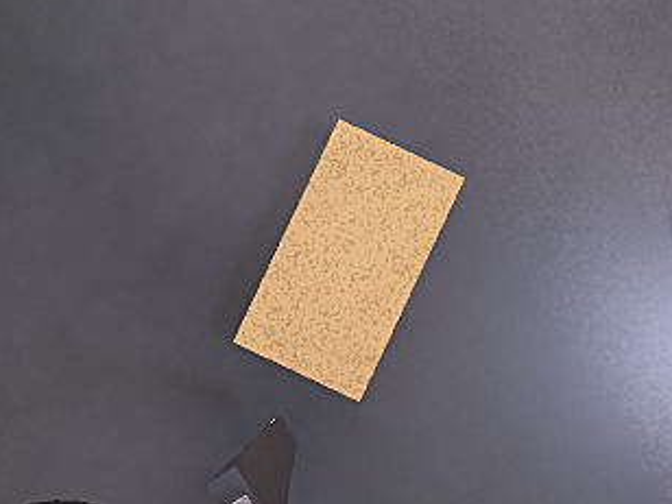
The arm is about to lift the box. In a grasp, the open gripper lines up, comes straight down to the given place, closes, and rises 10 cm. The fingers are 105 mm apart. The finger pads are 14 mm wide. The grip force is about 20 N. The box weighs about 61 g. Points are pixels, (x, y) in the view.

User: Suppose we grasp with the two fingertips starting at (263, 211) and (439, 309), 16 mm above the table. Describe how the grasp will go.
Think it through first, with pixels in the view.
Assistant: Way in: clear.
The fingers overlap it by 12 mm from their tips.
Width at the pads: 70 mm
Once gripped, the pads press on it head-on.
Weight: about 61 g
Center of mass: (350, 260), 0 mm horizontally from the middle of where it's gripped
The pads can hold that.
Answer: It's held firmly, and lifts cleanly.
